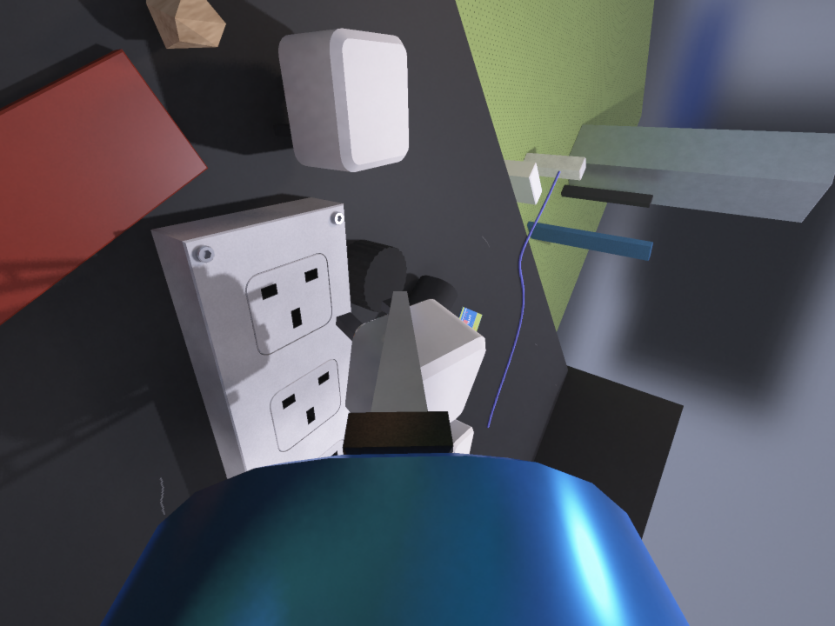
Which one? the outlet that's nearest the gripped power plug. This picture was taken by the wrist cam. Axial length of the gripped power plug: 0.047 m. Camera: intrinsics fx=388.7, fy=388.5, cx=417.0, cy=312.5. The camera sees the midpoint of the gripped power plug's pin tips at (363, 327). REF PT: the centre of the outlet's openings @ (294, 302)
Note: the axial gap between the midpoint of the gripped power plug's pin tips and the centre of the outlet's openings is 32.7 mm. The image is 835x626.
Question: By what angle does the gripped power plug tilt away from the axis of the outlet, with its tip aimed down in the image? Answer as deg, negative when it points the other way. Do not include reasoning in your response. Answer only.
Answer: -17.2

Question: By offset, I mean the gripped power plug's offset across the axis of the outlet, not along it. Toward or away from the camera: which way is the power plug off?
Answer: Away from the camera
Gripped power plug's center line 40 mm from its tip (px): (427, 389)
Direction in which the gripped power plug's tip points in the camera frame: [-0.66, -0.54, 0.52]
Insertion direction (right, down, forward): [-0.82, -0.28, 0.50]
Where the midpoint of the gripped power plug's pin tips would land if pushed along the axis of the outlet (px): (309, 306)
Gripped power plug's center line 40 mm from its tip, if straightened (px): (444, 360)
